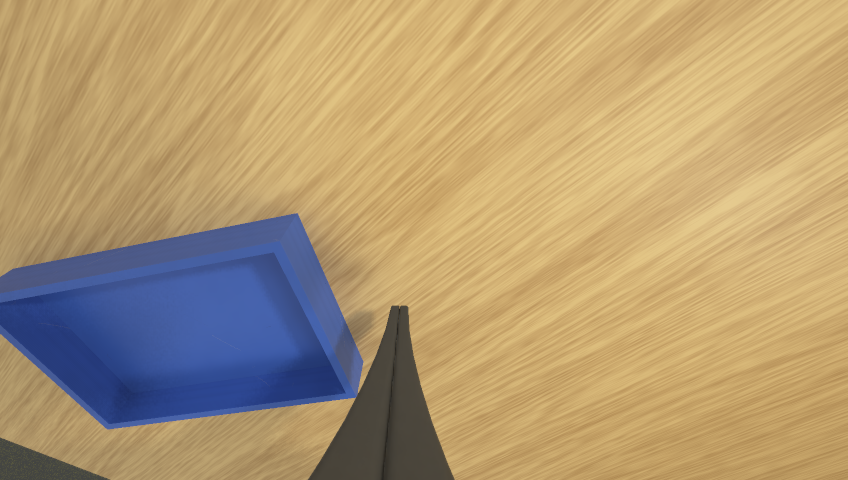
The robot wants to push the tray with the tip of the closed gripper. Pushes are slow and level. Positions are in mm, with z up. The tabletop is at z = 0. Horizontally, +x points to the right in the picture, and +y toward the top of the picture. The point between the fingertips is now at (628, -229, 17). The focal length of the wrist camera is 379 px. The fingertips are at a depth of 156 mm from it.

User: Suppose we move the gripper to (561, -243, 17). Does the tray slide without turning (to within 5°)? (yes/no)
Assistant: yes

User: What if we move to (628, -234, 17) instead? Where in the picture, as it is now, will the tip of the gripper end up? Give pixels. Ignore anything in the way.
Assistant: (400, 322)
